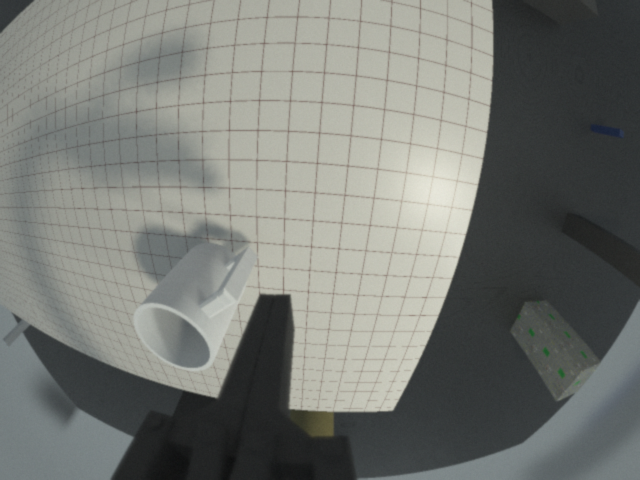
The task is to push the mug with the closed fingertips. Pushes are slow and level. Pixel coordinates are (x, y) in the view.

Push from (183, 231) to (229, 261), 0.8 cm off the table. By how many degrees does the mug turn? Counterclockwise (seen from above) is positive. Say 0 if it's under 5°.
-42
